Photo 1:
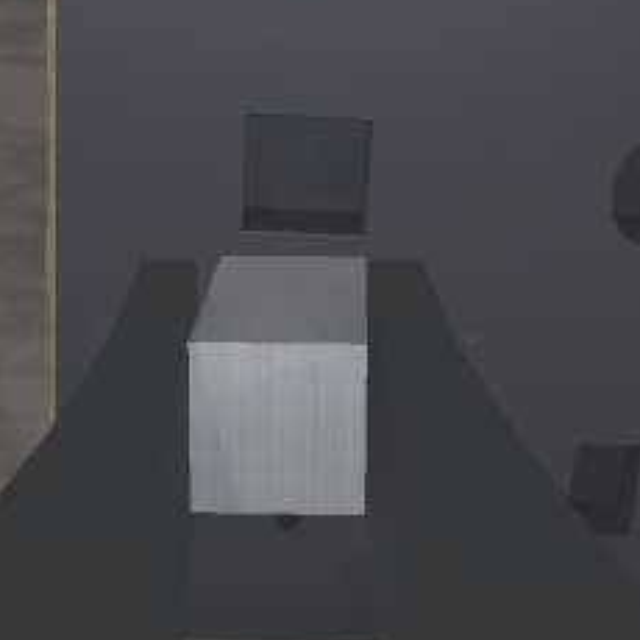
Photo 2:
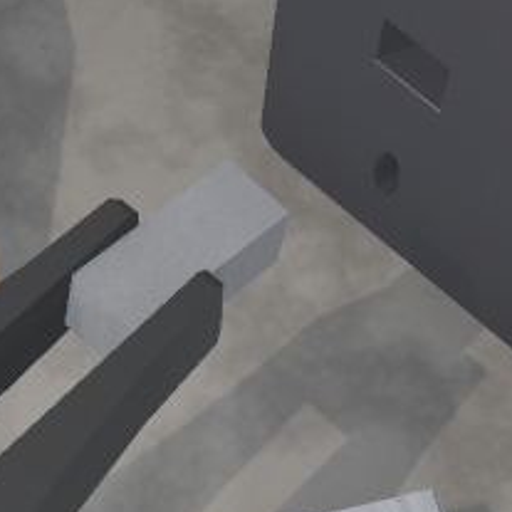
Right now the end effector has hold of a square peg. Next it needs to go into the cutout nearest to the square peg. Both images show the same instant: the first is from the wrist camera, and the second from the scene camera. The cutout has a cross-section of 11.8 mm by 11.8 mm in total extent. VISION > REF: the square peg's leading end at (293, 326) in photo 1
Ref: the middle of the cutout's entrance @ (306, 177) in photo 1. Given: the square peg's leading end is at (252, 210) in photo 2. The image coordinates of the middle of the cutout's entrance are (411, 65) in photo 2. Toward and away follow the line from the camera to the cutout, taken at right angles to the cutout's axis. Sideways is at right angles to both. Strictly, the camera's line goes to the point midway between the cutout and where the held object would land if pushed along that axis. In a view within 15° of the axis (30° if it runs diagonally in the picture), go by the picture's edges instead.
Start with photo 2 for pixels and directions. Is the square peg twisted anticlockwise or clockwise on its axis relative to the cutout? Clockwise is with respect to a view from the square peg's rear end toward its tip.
anticlockwise
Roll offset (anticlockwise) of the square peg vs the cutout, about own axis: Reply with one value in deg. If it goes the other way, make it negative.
3
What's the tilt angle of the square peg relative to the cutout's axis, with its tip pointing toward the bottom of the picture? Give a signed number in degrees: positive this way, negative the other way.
6
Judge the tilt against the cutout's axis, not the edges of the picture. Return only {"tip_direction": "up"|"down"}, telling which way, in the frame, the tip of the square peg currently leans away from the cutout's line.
{"tip_direction": "down"}
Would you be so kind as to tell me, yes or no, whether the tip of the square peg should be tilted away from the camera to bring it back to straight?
No
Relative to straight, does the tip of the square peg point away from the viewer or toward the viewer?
away
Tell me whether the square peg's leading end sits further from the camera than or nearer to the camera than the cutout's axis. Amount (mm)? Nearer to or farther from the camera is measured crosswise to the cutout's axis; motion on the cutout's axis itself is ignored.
2.5 mm further
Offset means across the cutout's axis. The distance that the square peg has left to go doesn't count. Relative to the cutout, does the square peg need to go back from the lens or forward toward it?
Forward toward the lens, 2.5 mm.
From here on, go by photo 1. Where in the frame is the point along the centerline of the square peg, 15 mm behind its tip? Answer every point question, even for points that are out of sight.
(285, 373)
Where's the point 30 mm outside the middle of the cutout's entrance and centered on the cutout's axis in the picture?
(310, 296)
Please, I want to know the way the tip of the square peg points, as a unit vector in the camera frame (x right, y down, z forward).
[0.04, -0.23, 0.97]
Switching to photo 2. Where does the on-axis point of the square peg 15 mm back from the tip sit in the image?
(174, 269)
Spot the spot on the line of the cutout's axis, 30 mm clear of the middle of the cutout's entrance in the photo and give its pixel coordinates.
(266, 204)
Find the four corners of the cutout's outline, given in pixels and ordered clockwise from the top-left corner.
(383, 17), (449, 69), (438, 111), (375, 60)
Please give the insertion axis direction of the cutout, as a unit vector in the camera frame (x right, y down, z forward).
[0.70, -0.63, 0.34]
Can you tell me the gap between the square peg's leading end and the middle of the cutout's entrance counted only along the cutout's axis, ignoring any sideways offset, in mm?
31.0
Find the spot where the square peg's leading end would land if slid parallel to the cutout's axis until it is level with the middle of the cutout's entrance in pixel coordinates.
(402, 67)
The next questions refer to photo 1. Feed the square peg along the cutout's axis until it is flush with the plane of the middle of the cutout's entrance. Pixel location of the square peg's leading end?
(291, 198)
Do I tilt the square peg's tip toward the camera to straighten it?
Yes.
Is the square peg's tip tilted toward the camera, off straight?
No.
